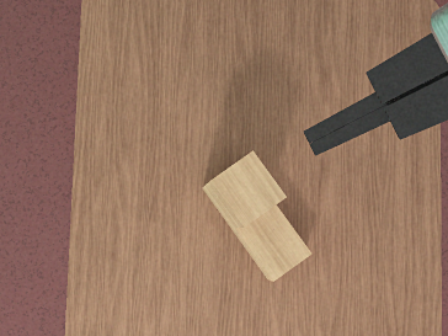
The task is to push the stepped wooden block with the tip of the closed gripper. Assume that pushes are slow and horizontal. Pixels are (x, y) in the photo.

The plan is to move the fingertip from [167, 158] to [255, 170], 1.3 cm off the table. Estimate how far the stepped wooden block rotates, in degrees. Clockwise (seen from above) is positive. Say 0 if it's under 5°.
42
